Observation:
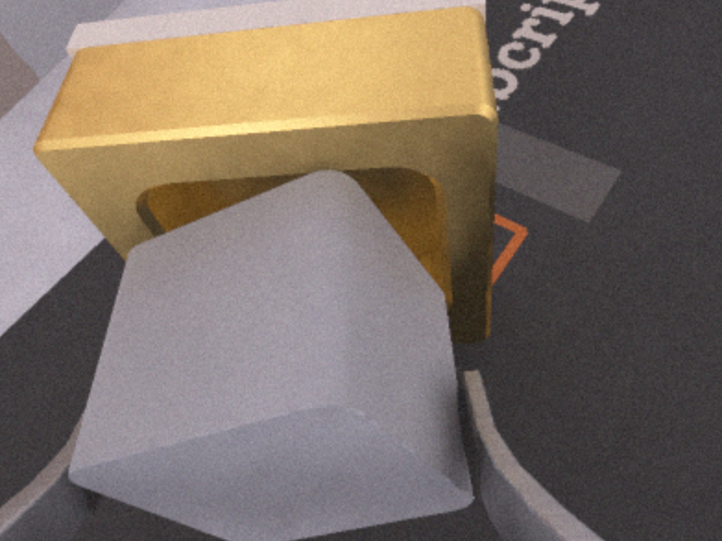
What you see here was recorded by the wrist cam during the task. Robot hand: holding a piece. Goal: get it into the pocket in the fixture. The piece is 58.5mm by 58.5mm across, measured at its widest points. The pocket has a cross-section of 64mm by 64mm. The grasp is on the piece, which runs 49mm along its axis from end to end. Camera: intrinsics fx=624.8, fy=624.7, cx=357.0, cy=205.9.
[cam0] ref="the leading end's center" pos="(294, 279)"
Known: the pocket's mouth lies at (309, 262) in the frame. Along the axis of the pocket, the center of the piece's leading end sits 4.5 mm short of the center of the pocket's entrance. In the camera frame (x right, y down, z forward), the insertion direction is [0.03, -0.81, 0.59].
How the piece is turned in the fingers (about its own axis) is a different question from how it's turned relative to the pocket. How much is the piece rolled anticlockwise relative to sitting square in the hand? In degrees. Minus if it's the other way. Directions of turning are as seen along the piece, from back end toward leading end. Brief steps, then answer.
Across its leading end, its midline runs from (198, 313) to (403, 241)
Square in the fingers, that would run from (174, 284) to (415, 274)
So it's rolled about 26° anticlockwise
Answer: 26

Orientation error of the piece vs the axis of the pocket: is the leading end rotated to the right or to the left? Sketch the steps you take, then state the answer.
Leading end at (294, 279)
30 mm back along its center line: (288, 396)
If it were straight, that would be at (281, 402)
The difference has a component of 6.4 px to the right
At about 4.73 px/mm, that's 6.4 / 4.73 = 1.4 mm
Its back end leans asin(1.4 / 30) = 3° that way, so its leading end points to the left
Answer: left

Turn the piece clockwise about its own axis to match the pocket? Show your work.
Across its leading end, its midline runs from (198, 313) to (403, 241)
Matched to the pocket, that would run from (178, 292) to (415, 266)
So it's rolled about 20° anticlockwise
Answer: yes

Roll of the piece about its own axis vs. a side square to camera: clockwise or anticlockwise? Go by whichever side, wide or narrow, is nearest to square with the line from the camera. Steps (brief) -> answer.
Across its leading end, its midline runs from (198, 313) to (403, 241)
Square to the camera, that would run from (171, 274) to (413, 284)
So it's rolled about 34° anticlockwise
Answer: anticlockwise

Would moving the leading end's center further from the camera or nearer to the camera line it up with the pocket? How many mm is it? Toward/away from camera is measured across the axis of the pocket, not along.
nearer, 1.2 mm

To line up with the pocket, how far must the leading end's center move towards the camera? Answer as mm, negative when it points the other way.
1.2

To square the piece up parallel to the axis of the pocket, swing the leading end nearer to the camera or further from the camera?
nearer

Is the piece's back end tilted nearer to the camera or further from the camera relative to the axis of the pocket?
nearer

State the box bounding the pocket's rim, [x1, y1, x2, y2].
[130, 170, 446, 324]

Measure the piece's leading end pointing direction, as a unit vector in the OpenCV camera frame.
[-0.03, -0.74, 0.67]

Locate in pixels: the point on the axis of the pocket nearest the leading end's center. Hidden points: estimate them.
(308, 278)

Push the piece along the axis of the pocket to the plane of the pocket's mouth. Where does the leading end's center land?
(296, 263)

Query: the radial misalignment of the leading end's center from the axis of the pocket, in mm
3.5 mm
